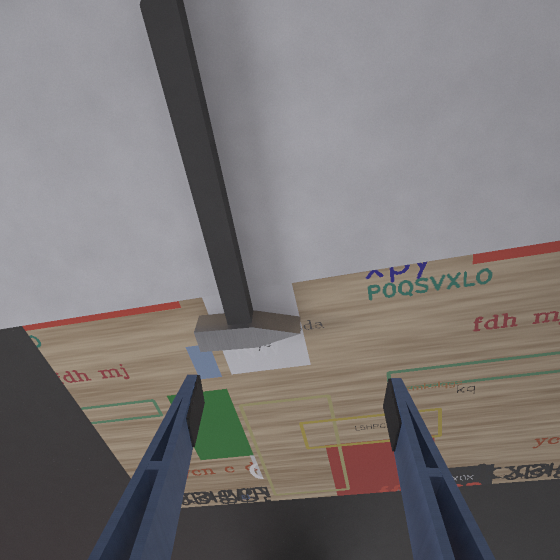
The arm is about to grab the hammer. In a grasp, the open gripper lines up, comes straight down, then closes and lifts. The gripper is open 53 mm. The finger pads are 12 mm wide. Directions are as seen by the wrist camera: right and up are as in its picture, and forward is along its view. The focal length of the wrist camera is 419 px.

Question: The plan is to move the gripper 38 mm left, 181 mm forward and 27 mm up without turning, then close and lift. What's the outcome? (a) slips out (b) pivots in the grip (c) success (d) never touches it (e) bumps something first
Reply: c
